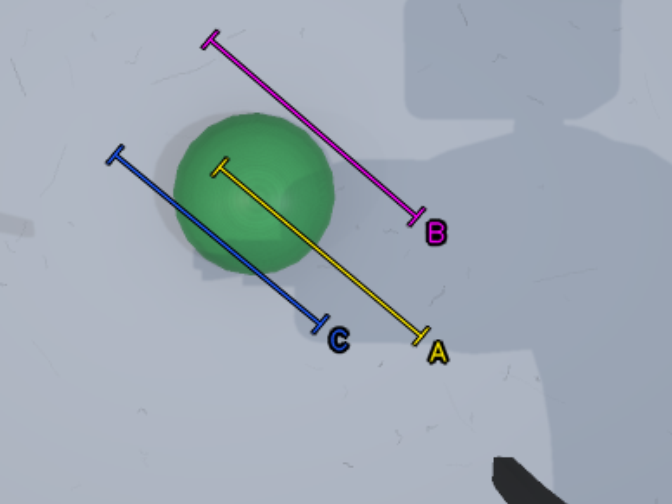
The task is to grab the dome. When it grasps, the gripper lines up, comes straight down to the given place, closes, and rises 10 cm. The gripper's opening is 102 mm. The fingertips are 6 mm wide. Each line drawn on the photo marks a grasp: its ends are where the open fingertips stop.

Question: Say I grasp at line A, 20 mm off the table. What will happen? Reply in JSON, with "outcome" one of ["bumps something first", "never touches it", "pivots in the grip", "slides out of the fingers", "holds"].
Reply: {"outcome": "bumps something first"}
